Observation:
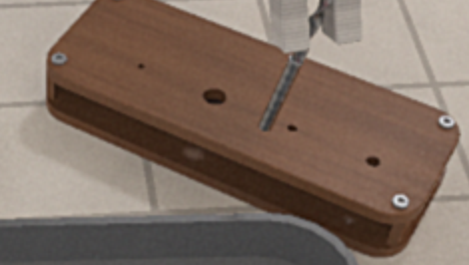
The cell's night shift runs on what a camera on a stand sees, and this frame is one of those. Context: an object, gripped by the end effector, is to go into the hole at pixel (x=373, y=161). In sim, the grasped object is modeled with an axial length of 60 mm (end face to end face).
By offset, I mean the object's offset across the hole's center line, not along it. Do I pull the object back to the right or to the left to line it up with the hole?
right

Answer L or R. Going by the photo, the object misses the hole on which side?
L

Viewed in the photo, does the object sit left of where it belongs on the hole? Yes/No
Yes

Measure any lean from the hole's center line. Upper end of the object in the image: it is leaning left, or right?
right
